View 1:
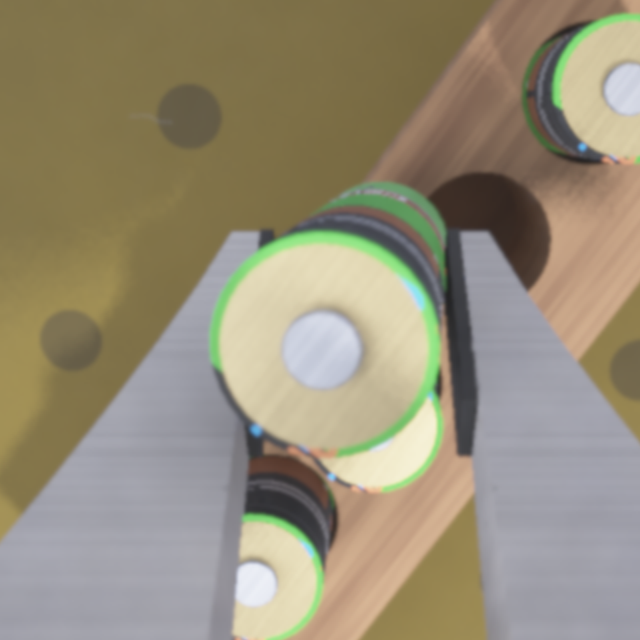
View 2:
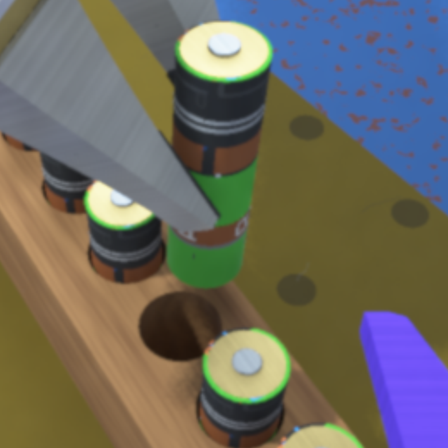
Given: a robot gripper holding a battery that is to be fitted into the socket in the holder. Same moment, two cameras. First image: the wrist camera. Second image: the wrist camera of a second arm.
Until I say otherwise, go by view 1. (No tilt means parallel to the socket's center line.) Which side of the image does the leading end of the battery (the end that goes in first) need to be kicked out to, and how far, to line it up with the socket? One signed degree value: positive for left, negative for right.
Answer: 4.0°

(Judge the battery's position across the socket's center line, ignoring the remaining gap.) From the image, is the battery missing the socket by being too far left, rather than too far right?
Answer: Yes

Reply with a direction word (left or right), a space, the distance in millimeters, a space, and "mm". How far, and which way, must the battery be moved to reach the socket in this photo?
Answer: right 16.8 mm

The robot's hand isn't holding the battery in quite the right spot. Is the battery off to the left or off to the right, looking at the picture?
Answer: It's off to the left.
